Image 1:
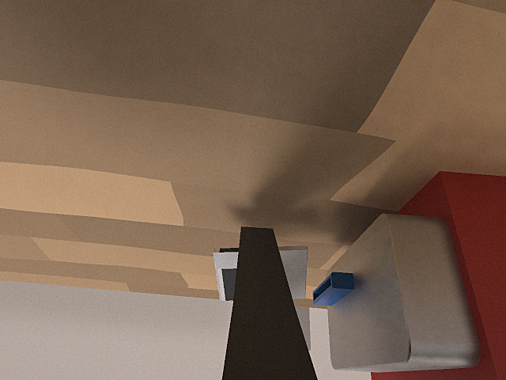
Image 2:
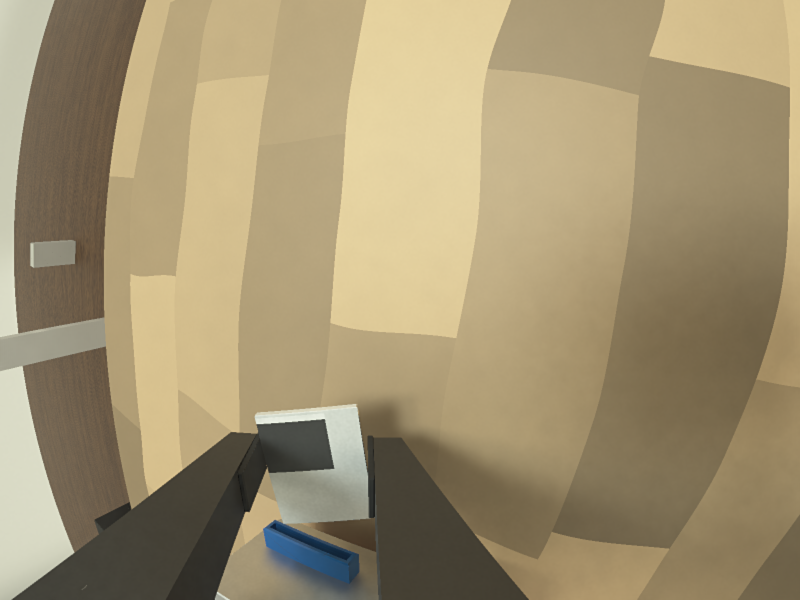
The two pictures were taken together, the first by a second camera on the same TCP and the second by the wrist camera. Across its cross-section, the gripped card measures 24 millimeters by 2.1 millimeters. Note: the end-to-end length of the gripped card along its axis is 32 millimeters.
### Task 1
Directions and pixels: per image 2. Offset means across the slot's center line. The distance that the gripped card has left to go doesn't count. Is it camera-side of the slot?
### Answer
No.

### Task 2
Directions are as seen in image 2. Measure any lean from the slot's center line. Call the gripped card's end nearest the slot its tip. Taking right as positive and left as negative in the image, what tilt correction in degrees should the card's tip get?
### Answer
-7.6°

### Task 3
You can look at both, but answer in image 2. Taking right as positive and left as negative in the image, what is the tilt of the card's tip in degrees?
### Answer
7.6°

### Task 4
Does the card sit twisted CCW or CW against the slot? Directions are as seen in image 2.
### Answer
It sits twisted 28.6° CCW.

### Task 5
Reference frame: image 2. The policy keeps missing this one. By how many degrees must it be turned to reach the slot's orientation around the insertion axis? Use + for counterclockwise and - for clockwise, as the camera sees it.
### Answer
-28.6°
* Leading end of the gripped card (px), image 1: (306, 273)
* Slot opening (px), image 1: (321, 289)
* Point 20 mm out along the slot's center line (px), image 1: (266, 286)
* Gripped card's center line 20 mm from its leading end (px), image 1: (250, 274)
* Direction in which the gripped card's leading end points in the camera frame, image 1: [1.00, -0.03, -0.03]
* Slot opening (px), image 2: (308, 540)
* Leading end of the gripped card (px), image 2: (328, 519)
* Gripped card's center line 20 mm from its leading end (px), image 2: (314, 455)
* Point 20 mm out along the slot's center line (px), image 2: (302, 480)
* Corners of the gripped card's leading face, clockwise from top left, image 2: (284, 519), (374, 513), (375, 518), (283, 524)
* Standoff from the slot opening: 0.62 cm
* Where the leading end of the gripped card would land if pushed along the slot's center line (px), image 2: (330, 537)
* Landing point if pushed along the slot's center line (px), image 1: (323, 274)

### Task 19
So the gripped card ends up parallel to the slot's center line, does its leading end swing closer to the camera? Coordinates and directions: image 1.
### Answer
No

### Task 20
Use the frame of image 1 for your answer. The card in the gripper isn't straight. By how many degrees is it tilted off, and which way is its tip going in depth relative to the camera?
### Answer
5.8°, tip toward the camera

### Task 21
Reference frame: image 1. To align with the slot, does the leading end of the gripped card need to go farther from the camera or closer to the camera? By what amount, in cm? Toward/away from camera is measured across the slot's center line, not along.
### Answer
0.26 cm farther

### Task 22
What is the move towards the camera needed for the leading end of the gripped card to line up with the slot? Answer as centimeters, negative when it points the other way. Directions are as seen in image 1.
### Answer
-0.26
